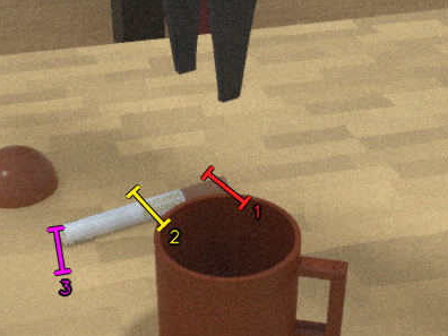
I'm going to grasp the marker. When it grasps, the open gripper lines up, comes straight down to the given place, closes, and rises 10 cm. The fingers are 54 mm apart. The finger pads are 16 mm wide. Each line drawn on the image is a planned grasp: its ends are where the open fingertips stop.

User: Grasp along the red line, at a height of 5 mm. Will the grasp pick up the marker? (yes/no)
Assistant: yes
